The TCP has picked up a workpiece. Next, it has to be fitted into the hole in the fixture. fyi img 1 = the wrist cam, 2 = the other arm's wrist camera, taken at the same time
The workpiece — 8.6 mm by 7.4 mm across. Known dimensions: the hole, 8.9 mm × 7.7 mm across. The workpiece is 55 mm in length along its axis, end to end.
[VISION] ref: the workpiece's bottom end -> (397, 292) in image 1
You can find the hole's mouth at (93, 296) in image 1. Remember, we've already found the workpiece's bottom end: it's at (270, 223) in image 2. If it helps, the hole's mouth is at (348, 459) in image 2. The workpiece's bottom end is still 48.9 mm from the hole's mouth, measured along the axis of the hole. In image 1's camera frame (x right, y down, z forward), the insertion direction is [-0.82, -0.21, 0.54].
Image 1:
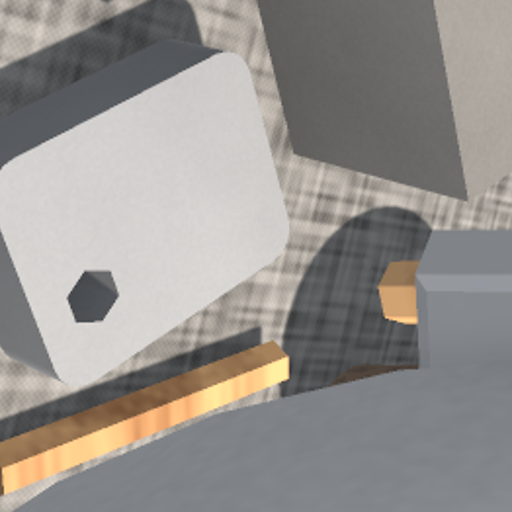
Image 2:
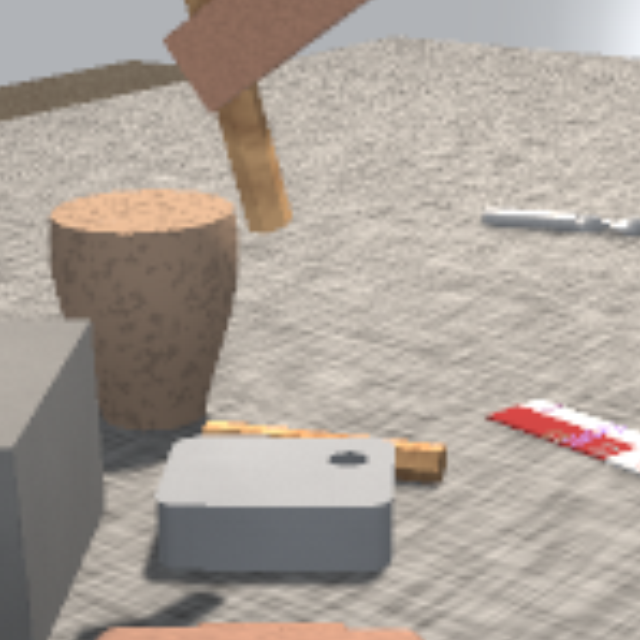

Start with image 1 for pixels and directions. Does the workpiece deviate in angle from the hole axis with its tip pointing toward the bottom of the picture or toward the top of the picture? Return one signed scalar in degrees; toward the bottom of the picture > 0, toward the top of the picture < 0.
16
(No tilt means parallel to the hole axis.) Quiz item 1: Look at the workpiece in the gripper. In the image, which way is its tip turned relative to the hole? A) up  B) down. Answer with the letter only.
B
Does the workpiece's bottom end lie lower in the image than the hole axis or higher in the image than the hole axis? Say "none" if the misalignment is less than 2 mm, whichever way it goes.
higher
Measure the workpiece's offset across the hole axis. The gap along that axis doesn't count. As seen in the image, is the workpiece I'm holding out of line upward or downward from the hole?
upward
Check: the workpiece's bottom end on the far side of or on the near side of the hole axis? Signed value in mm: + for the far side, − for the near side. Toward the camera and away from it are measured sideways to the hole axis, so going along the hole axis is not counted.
5
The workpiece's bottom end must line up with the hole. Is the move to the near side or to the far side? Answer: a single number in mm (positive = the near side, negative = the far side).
5
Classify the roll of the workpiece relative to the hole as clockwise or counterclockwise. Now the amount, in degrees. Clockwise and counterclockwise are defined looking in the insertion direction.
clockwise, 12 deg
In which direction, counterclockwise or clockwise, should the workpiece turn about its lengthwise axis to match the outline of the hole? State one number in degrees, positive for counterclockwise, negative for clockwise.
12
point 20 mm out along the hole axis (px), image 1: (182, 332)
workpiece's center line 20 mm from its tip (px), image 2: (242, 119)
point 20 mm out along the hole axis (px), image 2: (348, 363)
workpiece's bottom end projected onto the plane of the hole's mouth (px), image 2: (276, 470)
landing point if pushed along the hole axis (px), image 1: (158, 213)
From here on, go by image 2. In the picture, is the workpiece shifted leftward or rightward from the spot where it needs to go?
It's shifted leftward.
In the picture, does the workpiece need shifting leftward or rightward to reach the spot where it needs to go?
It needs shifting rightward.
